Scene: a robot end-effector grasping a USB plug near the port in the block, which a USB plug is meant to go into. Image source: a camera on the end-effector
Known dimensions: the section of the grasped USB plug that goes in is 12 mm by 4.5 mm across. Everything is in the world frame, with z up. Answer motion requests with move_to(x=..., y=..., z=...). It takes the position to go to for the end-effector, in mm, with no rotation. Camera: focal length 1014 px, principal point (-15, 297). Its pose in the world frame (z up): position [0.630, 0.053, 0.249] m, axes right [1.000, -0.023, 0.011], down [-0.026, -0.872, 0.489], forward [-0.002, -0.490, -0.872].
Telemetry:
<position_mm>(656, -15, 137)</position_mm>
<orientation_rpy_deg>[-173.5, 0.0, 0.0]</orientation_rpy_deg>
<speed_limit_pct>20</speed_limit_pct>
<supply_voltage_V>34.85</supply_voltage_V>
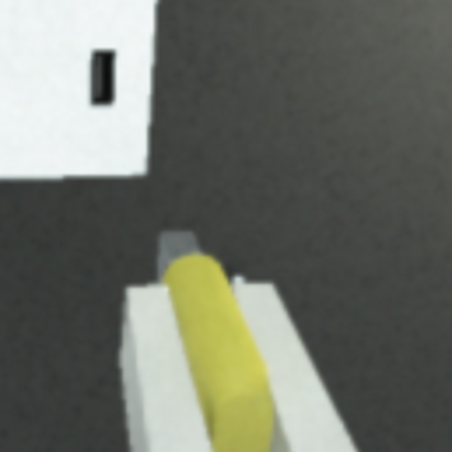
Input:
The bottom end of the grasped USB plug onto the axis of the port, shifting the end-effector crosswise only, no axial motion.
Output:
move_to(x=656, y=-15, z=137)
